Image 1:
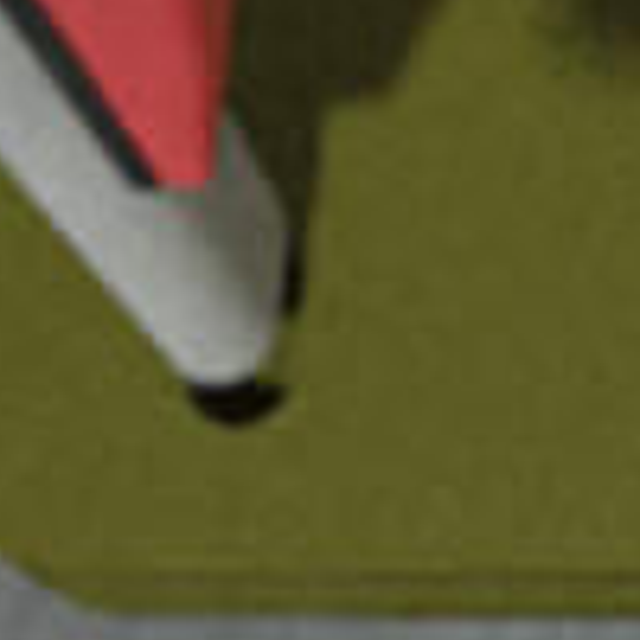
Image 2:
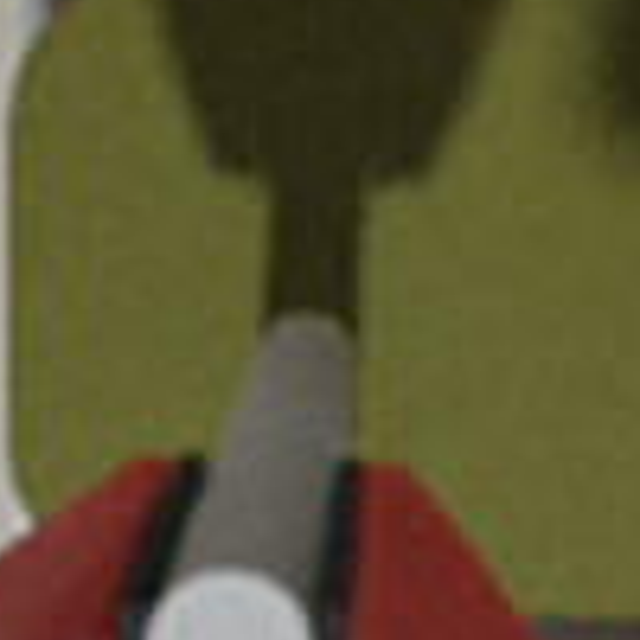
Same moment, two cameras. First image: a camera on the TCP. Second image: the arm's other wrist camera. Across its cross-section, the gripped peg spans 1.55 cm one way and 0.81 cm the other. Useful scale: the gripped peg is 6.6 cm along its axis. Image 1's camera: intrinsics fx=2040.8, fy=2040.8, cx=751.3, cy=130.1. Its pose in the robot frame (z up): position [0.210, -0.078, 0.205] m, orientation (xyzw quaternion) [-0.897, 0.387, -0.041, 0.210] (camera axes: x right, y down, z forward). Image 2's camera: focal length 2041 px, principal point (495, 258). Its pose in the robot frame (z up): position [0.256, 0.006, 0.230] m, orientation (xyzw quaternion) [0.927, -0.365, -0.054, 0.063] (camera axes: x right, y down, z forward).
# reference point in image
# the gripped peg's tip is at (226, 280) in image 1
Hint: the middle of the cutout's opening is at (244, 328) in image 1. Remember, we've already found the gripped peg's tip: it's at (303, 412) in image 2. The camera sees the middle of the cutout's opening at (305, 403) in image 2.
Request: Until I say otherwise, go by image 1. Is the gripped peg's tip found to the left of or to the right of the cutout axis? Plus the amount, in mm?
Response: 0 mm

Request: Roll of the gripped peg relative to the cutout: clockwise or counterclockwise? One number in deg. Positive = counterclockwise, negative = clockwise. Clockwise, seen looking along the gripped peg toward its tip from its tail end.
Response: 0

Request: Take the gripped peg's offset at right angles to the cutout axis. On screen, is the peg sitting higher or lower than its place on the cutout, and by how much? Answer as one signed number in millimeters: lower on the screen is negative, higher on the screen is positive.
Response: +1 mm

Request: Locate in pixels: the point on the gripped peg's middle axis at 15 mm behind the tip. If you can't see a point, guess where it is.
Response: (173, 204)

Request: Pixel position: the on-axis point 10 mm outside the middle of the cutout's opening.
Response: (213, 283)

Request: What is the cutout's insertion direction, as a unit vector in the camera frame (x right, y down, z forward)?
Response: [0.00, 0.41, 0.91]

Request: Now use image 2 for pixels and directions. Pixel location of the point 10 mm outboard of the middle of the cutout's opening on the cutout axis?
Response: (298, 431)

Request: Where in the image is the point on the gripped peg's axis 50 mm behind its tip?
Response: (253, 614)

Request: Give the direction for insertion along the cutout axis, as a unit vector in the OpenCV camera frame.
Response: [-0.04, -0.16, 0.99]

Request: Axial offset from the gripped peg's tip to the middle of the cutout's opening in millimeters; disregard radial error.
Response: 8 mm

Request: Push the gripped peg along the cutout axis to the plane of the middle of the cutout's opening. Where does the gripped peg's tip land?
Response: (308, 391)

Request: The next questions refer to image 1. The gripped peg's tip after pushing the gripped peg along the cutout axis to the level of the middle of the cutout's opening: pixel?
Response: (249, 315)
